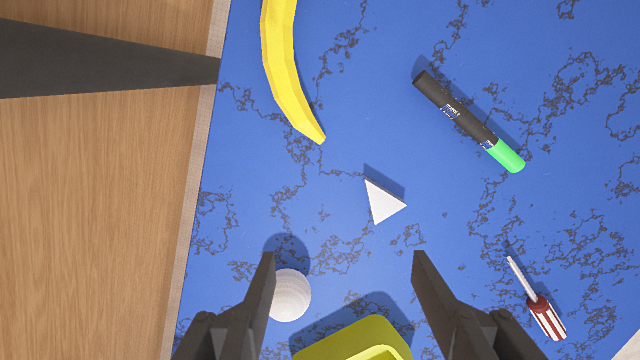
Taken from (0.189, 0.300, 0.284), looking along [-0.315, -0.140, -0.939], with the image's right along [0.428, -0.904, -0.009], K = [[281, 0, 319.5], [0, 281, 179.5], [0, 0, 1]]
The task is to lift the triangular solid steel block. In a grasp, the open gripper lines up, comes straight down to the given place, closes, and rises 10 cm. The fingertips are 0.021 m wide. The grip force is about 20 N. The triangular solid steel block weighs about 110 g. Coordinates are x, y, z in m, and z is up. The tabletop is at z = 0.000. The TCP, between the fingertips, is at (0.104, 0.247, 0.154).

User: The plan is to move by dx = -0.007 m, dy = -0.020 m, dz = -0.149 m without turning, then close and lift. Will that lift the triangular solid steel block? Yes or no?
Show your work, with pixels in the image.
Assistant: Open fingertips: (312, 190) and (383, 189)
Their height above the table: 0.005 m
Way in: a finger hits the triangular solid steel block at (389, 201).
Answer: No

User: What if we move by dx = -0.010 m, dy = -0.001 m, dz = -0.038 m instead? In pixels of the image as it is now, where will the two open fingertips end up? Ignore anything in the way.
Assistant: (280, 243) and (389, 242)

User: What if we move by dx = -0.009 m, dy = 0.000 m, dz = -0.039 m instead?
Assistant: (279, 241) and (388, 240)
